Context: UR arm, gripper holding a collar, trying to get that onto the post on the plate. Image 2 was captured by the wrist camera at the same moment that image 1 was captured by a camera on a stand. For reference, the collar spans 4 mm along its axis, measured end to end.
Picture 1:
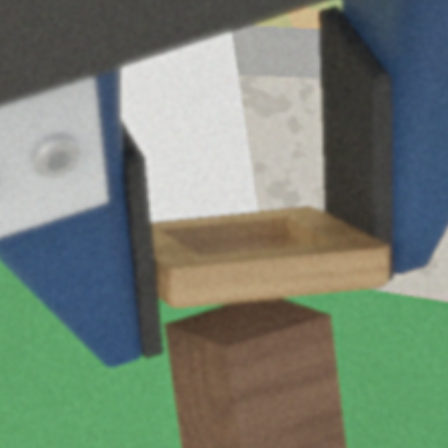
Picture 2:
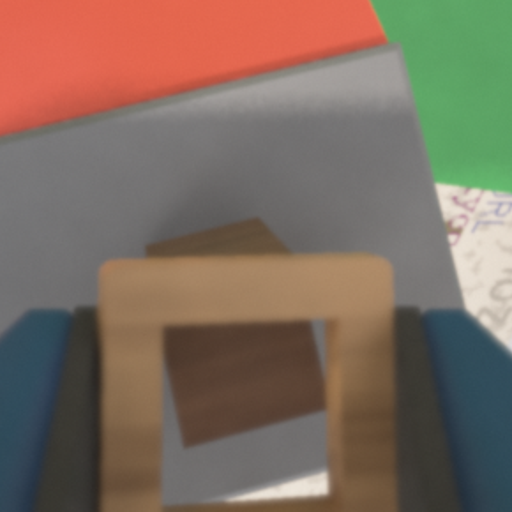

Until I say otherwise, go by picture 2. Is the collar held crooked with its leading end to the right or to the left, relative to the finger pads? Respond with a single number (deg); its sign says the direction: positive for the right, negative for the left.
-12.7

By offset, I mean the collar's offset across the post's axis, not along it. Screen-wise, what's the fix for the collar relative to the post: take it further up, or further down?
Take it further up on the screen.

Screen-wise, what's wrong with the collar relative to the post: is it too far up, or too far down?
It's too far down on the screen.

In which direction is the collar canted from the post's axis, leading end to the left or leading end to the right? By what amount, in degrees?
Left, 7.4 deg

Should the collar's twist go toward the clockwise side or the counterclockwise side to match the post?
counterclockwise

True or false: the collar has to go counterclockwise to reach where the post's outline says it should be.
True.
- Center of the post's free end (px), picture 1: (246, 318)
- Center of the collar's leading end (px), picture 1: (244, 274)
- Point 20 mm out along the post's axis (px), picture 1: (223, 139)
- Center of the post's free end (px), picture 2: (240, 351)
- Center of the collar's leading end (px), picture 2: (241, 405)
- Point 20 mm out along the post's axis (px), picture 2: (266, 412)
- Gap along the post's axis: 5.9 mm
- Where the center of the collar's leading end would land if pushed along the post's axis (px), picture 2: (235, 388)
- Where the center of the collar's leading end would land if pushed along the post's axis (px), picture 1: (250, 326)

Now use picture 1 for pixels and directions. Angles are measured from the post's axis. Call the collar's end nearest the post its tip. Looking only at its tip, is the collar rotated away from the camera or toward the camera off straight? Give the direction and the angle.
Toward the camera, 3.8°

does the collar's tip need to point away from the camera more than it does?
yes
